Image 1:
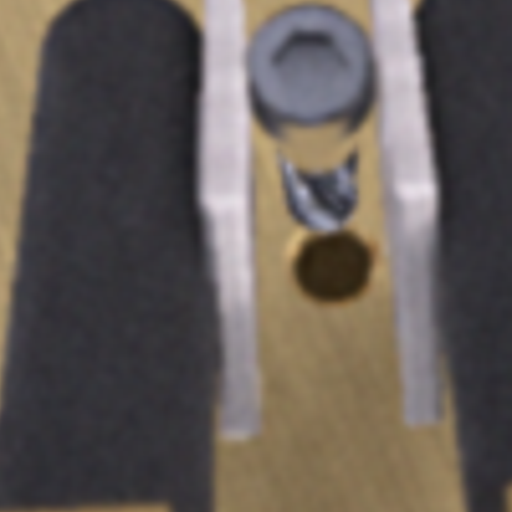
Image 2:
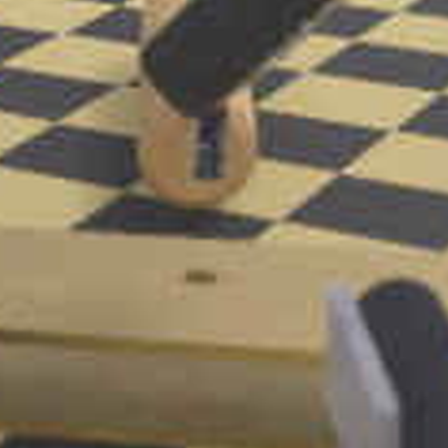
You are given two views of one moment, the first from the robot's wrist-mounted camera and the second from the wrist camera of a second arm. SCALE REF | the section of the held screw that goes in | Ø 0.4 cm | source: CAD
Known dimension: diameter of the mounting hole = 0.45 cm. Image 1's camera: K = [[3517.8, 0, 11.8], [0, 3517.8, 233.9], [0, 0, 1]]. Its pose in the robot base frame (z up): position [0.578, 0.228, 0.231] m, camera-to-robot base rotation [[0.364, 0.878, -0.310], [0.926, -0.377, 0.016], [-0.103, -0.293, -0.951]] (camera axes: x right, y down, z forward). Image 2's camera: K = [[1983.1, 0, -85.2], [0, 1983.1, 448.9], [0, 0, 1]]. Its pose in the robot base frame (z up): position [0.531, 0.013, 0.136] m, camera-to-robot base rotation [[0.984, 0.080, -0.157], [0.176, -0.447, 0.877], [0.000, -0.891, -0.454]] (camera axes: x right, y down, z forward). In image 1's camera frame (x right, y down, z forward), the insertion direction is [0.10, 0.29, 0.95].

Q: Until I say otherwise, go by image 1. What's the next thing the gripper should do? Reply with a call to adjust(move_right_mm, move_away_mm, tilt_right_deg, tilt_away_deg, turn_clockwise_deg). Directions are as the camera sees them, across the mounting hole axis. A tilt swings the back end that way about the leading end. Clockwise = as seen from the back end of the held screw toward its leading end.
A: adjust(0.4, 0.5, 1, 0, 0)
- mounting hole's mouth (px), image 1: (332, 261)
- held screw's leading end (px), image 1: (321, 197)
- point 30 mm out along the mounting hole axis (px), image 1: (322, 81)
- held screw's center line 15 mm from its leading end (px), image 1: (312, 100)
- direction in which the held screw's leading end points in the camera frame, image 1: [0.11, 0.30, 0.95]
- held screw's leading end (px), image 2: (208, 176)
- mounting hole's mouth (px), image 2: (198, 276)
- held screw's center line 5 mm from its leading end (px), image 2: (210, 137)
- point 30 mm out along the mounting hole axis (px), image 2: (215, 40)
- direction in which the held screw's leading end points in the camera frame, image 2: [0.01, 0.89, 0.46]
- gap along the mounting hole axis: 13.3 mm
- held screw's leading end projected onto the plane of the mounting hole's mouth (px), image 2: (201, 277)
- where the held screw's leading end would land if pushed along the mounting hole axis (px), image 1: (326, 270)
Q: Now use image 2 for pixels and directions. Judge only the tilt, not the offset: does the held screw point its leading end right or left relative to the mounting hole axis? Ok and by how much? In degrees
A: 1 deg right
